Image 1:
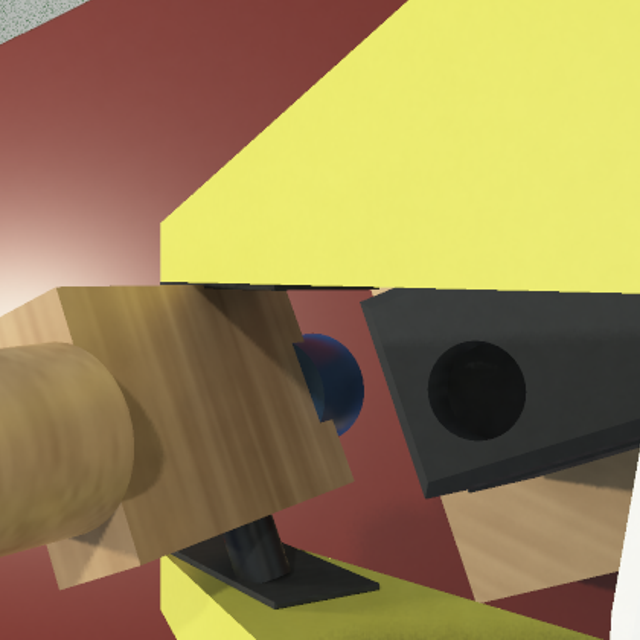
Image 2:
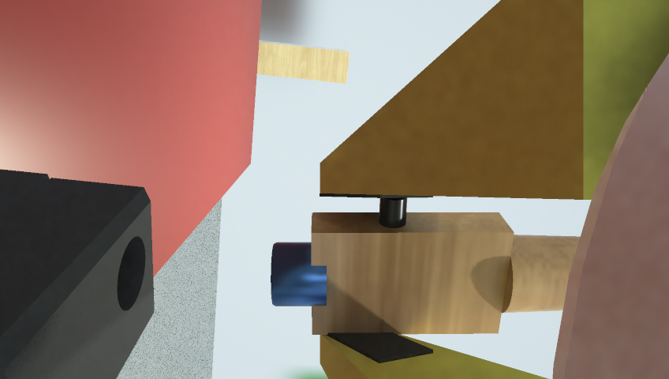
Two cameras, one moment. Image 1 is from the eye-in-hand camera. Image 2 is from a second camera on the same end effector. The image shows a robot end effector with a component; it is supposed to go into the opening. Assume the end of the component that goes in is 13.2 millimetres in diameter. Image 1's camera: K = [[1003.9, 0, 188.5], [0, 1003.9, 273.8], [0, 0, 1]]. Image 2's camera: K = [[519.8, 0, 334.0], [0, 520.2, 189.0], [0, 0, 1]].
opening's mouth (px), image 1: (475, 390)
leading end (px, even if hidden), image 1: (317, 386)
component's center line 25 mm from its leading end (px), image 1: (204, 409)
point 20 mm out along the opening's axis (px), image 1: (421, 389)
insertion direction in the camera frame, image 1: [0.56, 0.10, 0.82]
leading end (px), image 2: (273, 274)
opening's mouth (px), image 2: (132, 273)
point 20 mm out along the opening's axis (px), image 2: (240, 283)
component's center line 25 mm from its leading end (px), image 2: (393, 273)
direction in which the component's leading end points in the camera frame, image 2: [-1.00, 0.00, -0.03]
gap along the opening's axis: 2.5 cm
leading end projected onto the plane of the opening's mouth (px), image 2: (152, 262)
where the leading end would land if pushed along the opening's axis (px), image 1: (397, 388)
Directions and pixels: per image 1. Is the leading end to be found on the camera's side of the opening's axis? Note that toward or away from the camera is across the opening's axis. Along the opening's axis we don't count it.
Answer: no
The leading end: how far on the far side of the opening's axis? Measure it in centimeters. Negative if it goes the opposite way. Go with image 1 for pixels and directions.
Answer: 1.1
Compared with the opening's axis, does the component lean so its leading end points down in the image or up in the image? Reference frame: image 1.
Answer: up
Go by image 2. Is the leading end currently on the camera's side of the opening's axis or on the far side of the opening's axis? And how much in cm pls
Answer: 1.1 cm to the far side
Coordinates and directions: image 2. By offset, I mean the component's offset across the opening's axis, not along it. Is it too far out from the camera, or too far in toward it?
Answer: Too far out from the camera, 11 mm.
